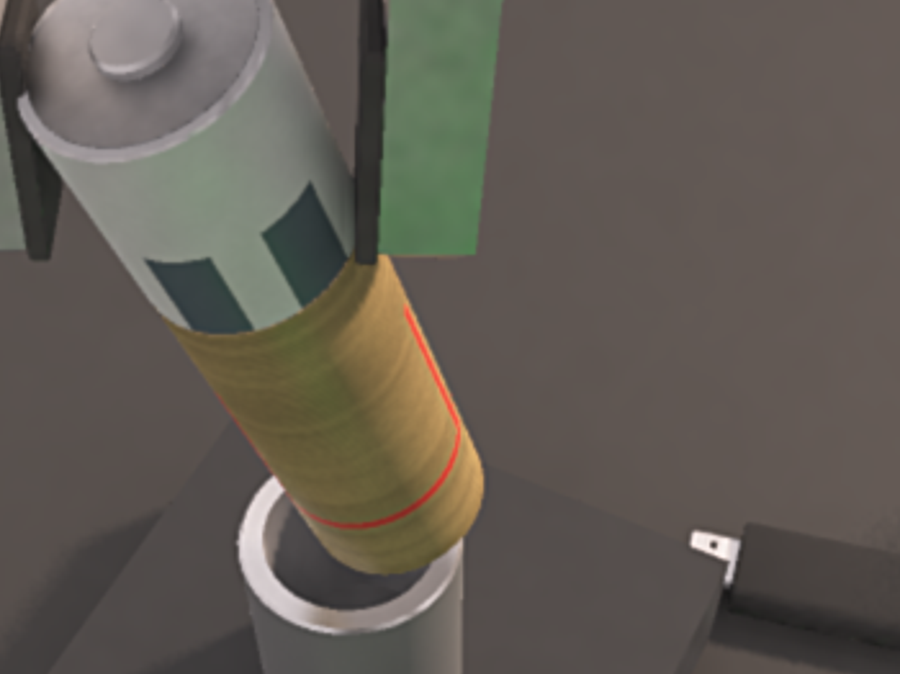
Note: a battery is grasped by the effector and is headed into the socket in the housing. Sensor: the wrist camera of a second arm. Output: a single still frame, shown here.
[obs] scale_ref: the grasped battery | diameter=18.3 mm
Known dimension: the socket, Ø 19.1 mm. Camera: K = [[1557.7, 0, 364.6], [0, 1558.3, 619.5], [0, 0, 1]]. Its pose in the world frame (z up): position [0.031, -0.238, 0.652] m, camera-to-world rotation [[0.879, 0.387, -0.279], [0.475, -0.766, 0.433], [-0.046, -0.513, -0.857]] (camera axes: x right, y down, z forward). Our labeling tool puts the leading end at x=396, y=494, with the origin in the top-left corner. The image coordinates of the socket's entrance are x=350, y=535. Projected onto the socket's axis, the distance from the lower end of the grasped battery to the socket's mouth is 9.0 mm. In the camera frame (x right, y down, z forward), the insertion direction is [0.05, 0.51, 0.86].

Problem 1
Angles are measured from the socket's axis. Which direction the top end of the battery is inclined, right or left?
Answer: It is inclined to the left.
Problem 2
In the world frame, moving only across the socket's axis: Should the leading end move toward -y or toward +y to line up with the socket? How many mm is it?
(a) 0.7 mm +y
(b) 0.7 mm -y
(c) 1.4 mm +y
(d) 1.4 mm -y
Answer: d
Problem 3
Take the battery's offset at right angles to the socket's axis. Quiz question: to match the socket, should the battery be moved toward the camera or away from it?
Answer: Away from it
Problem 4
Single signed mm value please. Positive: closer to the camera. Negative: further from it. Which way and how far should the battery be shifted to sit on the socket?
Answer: -1.5
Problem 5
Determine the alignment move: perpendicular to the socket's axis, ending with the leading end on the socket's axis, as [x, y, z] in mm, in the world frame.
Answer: [-5.2, -1.4, 0.0]
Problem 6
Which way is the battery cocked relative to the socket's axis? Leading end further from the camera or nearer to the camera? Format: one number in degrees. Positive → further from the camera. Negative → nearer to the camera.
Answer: 6.6
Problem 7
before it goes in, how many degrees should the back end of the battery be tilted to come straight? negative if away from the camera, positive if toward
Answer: -6.6°
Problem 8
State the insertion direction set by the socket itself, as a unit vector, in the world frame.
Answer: [0.00, 0.00, -1.00]
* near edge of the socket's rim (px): x=355, y=610
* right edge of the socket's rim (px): x=438, y=528
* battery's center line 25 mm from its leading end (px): x=323, y=365
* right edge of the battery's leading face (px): x=483, y=477
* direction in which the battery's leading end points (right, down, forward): [0.28, 0.38, 0.88]
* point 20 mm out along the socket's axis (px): x=339, y=419
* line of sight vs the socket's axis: 34.2°
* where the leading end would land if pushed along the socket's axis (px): x=399, y=543
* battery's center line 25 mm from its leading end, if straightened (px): x=388, y=330
